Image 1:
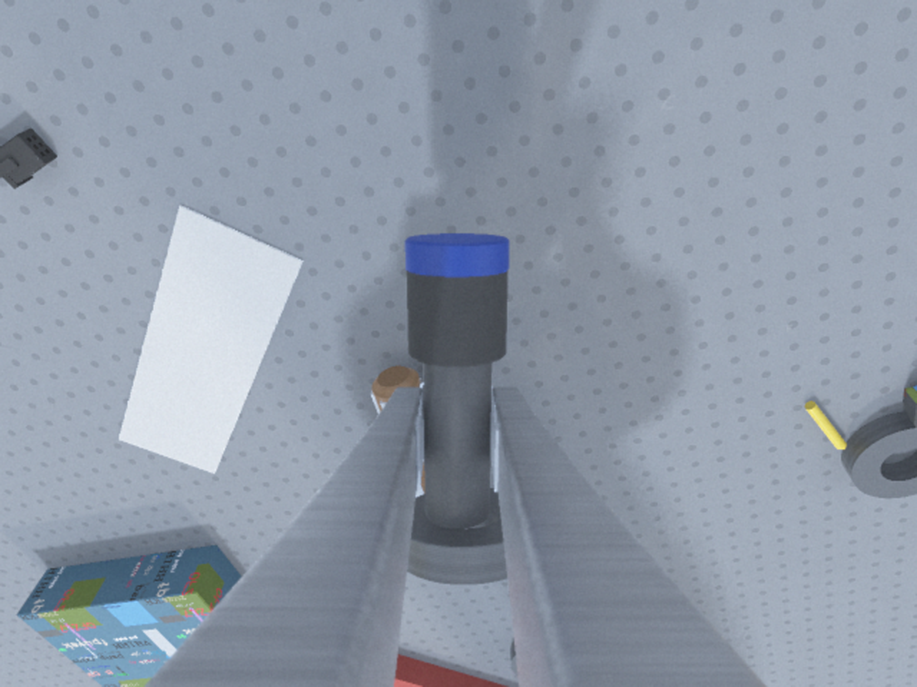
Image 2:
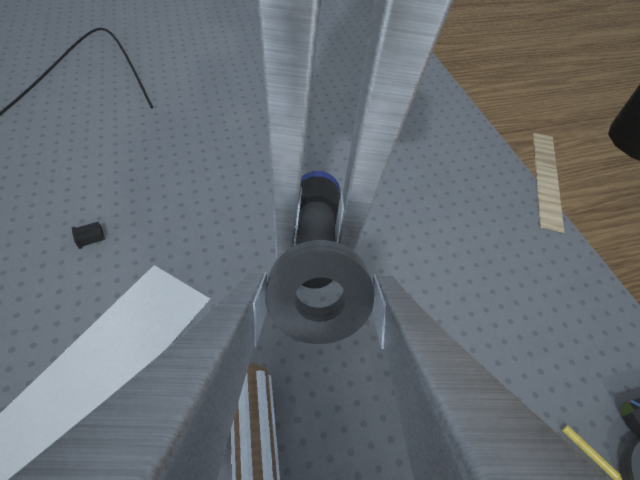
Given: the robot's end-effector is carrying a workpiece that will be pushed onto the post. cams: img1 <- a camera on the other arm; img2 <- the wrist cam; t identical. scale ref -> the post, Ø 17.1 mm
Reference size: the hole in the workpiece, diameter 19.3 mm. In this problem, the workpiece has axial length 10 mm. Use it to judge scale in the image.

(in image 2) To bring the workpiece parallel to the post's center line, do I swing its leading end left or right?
right

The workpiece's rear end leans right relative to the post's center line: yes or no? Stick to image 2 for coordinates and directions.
yes

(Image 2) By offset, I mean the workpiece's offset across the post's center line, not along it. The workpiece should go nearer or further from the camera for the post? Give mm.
Nearer, 4.8 mm.

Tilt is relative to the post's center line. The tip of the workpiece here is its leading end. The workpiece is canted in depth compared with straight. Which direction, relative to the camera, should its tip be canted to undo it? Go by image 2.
Toward the camera

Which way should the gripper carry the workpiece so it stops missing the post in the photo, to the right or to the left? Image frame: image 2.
It should carry it to the left.

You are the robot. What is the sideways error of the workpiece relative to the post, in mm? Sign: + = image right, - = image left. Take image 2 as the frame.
+2.2 mm
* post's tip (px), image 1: [457, 511]
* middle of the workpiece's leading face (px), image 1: [467, 513]
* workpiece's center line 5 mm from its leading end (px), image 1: [467, 530]
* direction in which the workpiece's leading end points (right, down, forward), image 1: [-0.04, -0.99, -0.13]
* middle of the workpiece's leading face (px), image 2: [319, 286]
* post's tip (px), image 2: [314, 271]
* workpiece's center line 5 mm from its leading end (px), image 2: [319, 293]
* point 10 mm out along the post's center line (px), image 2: [313, 287]
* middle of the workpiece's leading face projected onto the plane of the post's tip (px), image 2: [319, 281]
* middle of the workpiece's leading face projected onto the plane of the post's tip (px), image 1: [467, 502]
